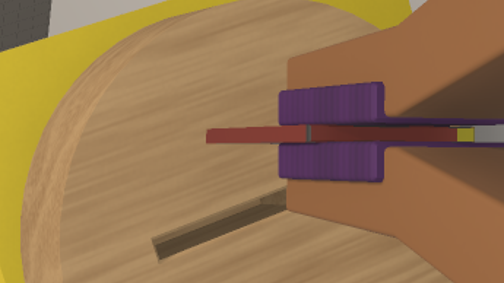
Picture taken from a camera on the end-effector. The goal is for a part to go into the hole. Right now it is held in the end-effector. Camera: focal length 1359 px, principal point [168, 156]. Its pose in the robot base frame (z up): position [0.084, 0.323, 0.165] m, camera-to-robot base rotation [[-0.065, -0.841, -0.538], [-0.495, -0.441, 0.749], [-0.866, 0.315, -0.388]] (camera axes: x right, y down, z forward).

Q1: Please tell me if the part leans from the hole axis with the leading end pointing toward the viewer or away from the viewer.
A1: away
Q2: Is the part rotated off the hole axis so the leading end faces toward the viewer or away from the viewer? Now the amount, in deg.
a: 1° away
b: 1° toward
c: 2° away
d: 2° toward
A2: c
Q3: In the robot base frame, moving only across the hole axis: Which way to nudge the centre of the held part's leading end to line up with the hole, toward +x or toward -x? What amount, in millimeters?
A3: -x, 10.3 mm
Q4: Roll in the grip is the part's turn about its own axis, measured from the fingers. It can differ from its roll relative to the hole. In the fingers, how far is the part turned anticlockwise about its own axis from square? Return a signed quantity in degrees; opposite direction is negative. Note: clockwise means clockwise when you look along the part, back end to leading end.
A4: 0
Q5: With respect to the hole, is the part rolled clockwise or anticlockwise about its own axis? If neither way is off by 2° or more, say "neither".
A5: clockwise
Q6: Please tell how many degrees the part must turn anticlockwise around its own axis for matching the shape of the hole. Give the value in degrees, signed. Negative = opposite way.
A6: 19
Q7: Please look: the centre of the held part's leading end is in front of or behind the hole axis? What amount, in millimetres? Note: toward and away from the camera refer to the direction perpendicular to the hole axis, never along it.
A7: behind, 2.0 mm
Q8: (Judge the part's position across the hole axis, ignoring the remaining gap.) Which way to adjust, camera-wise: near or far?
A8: Near.
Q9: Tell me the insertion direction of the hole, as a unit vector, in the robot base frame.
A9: [-0.47, 0.88, 0.00]
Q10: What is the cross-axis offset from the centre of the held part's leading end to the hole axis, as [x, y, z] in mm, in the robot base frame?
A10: [-10.3, -5.5, 6.3]
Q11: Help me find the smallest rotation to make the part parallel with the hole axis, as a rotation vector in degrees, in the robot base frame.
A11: [2, 1, 0]
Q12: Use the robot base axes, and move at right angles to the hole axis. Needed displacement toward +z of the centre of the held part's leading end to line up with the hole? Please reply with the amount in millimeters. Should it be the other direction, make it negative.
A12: 6.3
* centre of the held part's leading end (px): [280, 137]
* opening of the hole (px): [228, 222]
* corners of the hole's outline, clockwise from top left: [154, 239], [293, 186], [298, 205], [161, 260]
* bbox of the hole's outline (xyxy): [154, 186, 298, 260]
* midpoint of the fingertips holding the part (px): [340, 135]
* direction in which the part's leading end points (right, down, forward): [-0.37, 0.00, 0.93]
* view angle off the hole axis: 27°
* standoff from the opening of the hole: 12.5 mm
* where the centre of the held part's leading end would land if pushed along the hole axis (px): [241, 138]
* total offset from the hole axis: 13.2 mm
